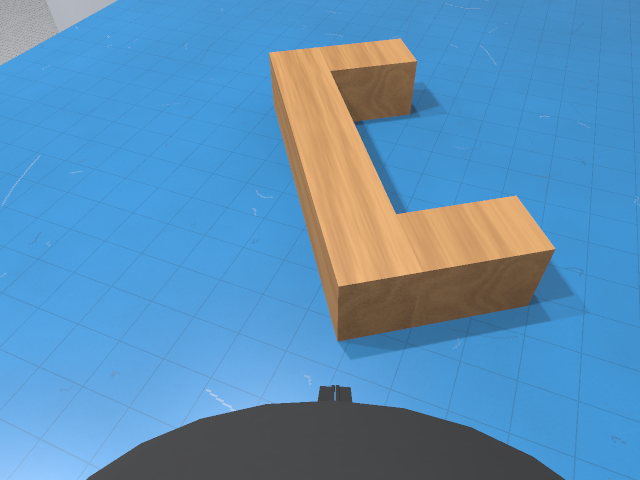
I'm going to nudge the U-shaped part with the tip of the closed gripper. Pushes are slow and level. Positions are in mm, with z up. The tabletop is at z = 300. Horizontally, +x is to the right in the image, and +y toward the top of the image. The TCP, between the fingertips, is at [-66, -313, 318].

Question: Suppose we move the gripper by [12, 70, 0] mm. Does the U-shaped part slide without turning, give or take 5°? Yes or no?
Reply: Yes

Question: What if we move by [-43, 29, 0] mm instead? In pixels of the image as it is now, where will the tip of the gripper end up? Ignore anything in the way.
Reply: [178, 298]

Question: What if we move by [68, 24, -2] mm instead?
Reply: [582, 315]

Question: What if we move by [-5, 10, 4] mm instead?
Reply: [315, 348]
